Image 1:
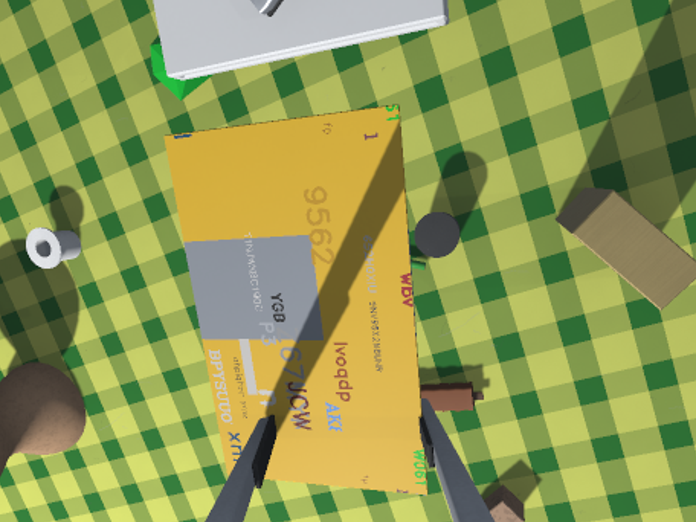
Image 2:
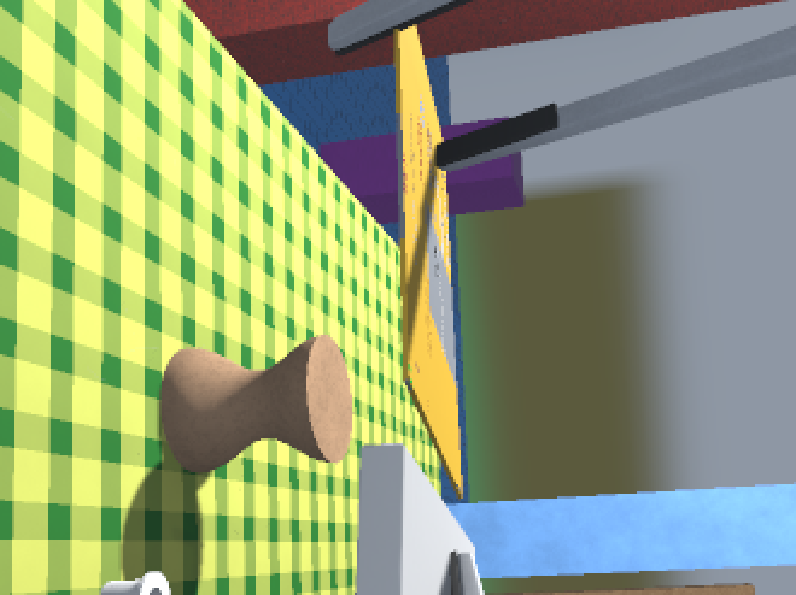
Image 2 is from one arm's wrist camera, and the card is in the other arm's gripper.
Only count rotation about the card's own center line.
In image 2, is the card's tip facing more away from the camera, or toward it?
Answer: Toward
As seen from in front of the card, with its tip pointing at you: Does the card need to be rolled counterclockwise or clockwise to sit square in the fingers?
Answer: Counterclockwise
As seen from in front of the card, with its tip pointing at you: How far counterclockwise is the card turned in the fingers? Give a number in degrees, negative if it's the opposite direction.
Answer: -20
